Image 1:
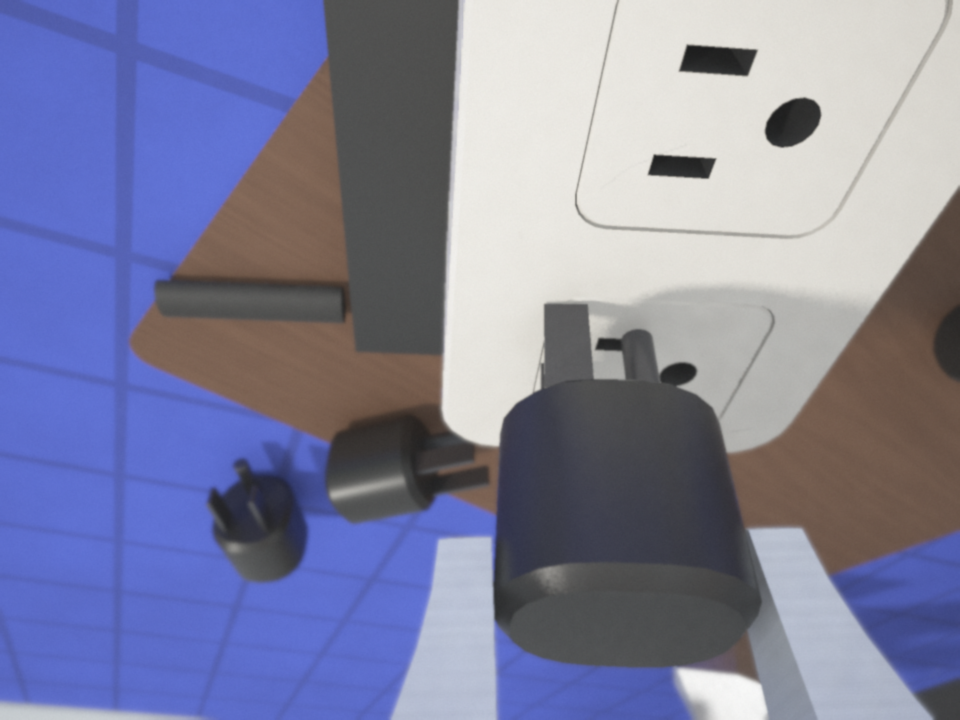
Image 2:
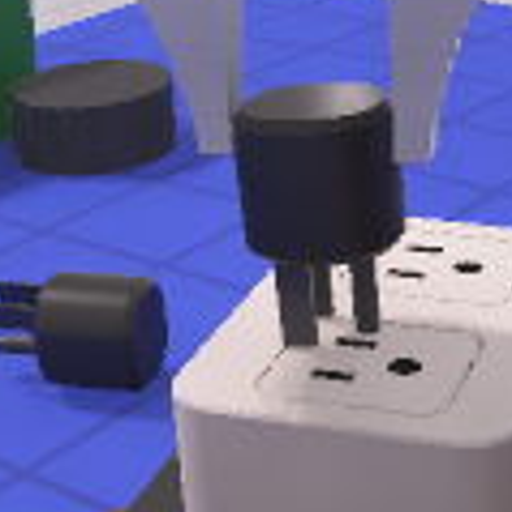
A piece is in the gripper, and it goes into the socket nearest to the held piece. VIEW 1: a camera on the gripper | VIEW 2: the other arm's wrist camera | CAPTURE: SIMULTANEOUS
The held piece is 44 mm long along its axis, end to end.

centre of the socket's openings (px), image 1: [642, 373]
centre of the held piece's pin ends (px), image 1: [596, 337]
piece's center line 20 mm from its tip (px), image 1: [606, 446]
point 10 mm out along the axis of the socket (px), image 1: [654, 422]
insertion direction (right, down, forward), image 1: [-0.02, -0.74, 0.67]
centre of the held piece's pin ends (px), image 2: [337, 330]
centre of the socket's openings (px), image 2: [372, 362]
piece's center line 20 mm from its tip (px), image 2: [326, 229]
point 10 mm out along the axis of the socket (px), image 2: [371, 311]
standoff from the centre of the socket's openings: 0.8 mm
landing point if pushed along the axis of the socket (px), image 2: [337, 334]
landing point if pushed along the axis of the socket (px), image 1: [596, 333]
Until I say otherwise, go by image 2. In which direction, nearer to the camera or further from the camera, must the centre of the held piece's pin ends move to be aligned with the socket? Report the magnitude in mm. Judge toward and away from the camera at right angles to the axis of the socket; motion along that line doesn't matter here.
11.2 mm nearer
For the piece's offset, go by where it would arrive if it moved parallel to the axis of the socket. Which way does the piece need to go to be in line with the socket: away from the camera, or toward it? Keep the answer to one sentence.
It needs to go toward the camera.
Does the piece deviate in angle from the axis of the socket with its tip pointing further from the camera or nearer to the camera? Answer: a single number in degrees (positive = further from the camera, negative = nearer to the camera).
-1
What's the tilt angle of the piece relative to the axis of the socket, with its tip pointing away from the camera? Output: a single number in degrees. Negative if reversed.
-1
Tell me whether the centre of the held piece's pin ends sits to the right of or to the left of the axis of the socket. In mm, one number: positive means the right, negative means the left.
-6.1
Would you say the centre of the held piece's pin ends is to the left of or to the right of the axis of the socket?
left
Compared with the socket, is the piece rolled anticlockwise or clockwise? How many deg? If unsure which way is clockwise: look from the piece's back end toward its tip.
6° anticlockwise
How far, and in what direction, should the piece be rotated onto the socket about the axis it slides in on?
6 degrees clockwise
